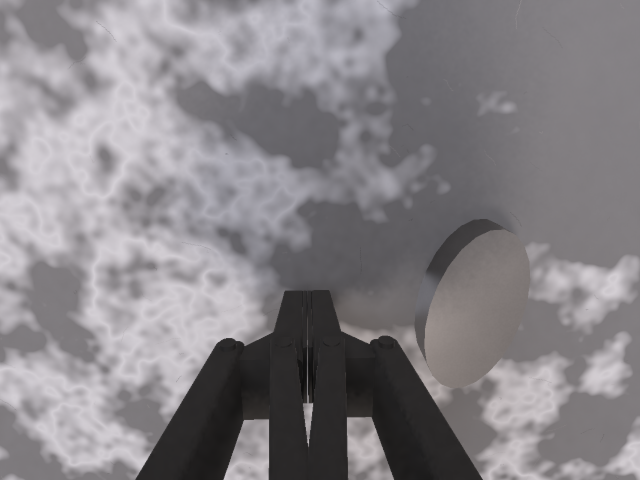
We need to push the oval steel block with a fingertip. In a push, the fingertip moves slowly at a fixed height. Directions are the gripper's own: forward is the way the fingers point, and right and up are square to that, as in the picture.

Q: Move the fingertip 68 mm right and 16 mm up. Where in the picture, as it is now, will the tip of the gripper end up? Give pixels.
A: (492, 272)

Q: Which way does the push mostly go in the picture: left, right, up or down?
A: right

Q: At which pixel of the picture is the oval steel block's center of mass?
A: (468, 305)

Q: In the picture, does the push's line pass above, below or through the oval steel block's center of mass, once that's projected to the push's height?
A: Above it

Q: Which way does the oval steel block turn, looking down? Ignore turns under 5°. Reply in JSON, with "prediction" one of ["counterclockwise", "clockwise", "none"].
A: {"prediction": "clockwise"}

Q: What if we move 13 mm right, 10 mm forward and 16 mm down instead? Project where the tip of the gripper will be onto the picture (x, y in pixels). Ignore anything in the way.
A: (339, 335)

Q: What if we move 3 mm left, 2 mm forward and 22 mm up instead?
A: (297, 258)

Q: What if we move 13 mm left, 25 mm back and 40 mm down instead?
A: (271, 455)
